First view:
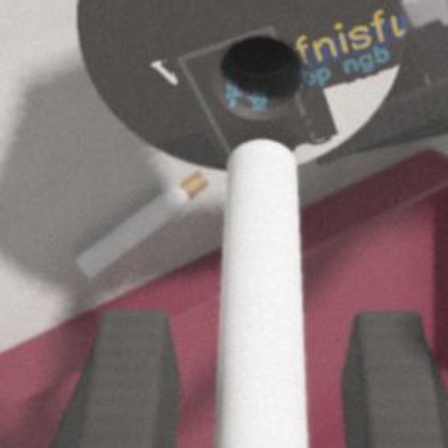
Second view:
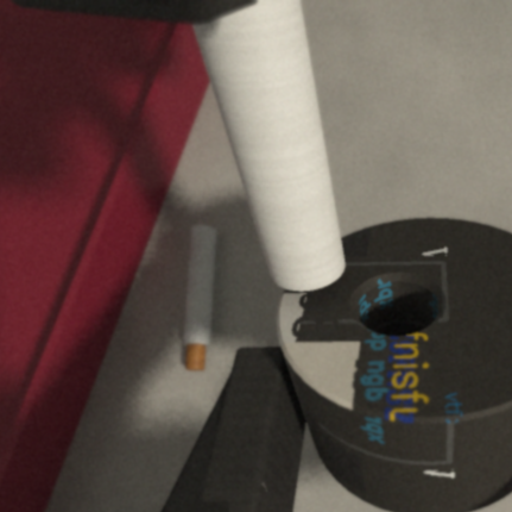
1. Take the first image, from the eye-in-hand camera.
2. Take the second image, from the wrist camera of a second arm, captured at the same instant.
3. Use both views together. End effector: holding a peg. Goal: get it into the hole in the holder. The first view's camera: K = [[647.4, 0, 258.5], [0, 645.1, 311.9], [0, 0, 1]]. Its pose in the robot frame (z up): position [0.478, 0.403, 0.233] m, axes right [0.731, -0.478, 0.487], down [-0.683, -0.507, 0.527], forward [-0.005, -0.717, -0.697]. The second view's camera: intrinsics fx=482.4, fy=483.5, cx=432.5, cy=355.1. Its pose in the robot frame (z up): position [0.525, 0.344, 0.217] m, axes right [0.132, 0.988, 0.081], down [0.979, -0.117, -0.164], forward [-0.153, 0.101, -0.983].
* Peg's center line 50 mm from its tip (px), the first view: [260, 422]
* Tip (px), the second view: [308, 267]

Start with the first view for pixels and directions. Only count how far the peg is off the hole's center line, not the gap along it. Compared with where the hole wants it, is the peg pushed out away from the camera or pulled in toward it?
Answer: Pushed out

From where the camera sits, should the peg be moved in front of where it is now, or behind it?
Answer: in front
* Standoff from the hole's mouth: 3.2 mm
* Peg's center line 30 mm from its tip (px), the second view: [259, 66]
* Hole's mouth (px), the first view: [260, 79]
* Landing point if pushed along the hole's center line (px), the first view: [261, 155]
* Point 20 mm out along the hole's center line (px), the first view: [260, 164]
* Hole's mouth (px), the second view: [397, 302]
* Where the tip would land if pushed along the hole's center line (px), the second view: [311, 282]
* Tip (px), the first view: [261, 167]

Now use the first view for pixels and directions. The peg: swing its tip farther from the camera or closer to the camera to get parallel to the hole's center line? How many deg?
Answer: 0 degrees
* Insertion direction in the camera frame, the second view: [0.01, 0.68, 0.73]
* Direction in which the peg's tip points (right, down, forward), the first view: [0.00, -0.82, 0.58]
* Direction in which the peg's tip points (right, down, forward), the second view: [0.01, 0.68, 0.73]
